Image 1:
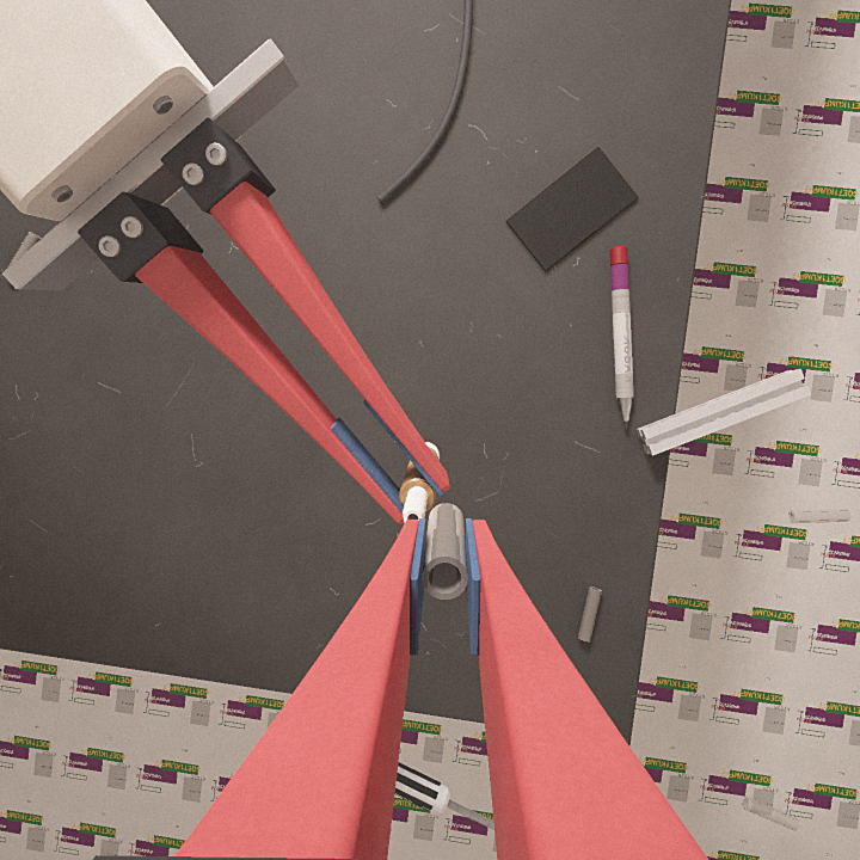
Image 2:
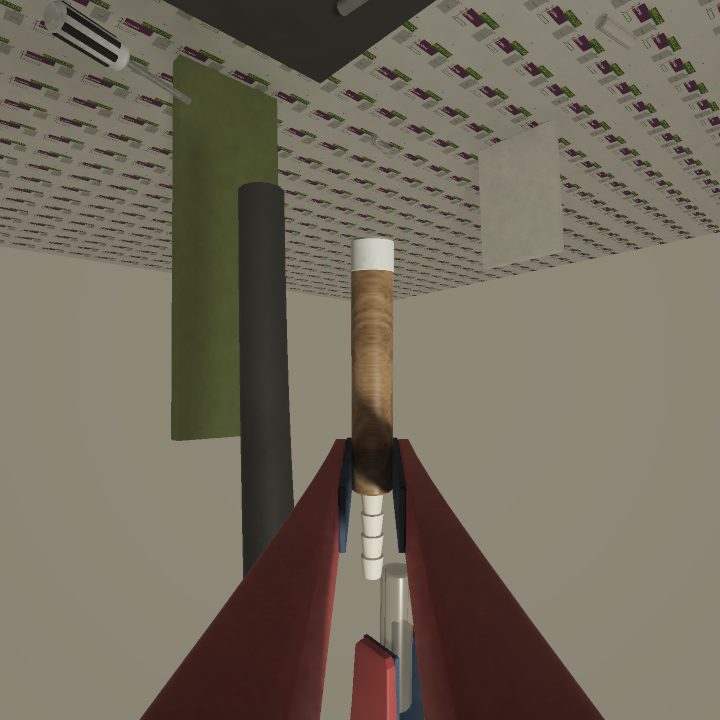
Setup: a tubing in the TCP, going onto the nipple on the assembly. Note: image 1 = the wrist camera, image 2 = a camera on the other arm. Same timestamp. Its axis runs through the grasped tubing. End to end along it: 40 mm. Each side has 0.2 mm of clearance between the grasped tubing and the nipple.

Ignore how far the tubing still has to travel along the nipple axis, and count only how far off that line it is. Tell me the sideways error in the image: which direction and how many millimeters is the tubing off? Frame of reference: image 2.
Right, 7.0 mm
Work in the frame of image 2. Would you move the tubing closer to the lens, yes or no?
Yes
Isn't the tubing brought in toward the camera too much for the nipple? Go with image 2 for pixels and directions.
No
